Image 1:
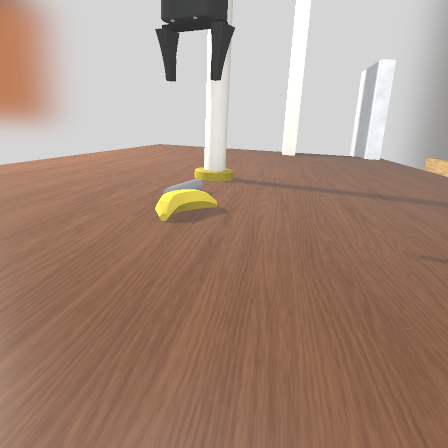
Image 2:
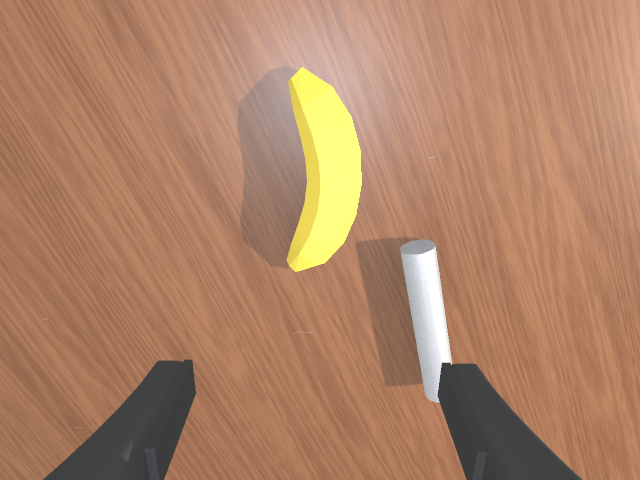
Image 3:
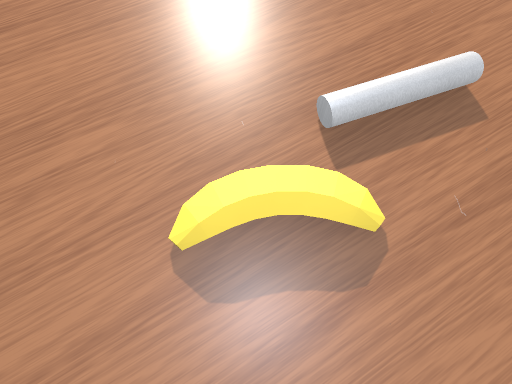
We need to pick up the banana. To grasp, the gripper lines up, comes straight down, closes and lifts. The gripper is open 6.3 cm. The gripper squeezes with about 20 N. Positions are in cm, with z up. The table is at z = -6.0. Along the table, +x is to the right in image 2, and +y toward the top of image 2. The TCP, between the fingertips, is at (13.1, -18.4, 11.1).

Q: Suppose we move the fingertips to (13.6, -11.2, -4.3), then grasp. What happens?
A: The fingers miss it, and close on air.

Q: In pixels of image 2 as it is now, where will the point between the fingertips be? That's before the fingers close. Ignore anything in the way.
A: (328, 67)

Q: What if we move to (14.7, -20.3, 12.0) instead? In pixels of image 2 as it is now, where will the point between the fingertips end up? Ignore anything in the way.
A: (379, 459)

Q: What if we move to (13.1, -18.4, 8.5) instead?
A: (314, 322)
